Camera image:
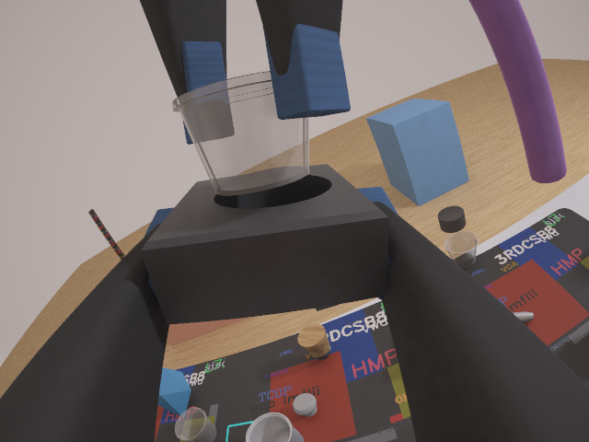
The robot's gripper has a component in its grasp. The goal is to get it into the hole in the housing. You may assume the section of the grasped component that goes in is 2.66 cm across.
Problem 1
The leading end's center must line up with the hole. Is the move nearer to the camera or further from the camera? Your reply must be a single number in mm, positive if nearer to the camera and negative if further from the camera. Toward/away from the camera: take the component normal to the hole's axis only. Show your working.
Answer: Leading end at (262, 180), hole at (272, 188)
Gap along the axis ≈ 3.2 mm
Pushed straight in, it lands at (263, 191)
Its miss has a component of 1.8 px nearer to the camera
Scale that way ≈ 0.88 px/mm
Offset = 1.8 / 0.88 = 2.0 mm
So: -2.0
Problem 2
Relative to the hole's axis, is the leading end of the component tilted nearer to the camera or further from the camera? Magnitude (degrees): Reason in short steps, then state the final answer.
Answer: If it were straight, the component would be seen about 77° from end-on
It's seen about 80° from end-on
Its tail end leans 80 - 77 = 3° further from the camera, so its leading end points nearer to the camera
So: Nearer, 3 degrees
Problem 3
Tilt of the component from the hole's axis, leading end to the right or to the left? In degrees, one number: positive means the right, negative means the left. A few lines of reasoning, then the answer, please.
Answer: Leading end at (262, 180)
20 mm back along its center line: (246, 110)
If it were straight, that would be at (252, 109)
The difference has a component of 6.1 px to the left
At about 3.73 px/mm, that's 6.1 / 3.73 = 1.6 mm
Its tail end leans asin(1.6 / 20) = 5° that way, so its leading end points to the right
So: 5
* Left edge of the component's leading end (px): (216, 191)
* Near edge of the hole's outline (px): (275, 206)
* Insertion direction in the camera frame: [0.11, 0.92, 0.37]
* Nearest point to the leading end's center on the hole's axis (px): (271, 177)
